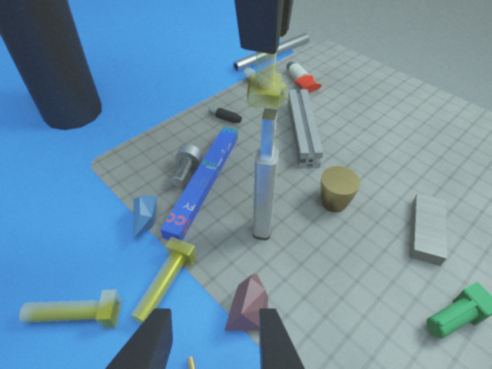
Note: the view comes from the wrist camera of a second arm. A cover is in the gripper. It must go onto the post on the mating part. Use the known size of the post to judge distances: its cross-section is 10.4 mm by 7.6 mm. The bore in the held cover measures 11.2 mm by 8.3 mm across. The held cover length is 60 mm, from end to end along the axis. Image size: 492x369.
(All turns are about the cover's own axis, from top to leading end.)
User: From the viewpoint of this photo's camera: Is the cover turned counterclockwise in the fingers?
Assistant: yes
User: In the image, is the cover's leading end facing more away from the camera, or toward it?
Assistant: away
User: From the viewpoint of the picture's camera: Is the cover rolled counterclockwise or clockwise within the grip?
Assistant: counterclockwise
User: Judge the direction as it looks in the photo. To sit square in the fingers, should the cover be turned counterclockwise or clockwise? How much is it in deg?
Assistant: 12.5° clockwise
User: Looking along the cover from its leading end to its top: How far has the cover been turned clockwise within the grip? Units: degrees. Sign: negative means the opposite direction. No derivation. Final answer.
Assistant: 12.5
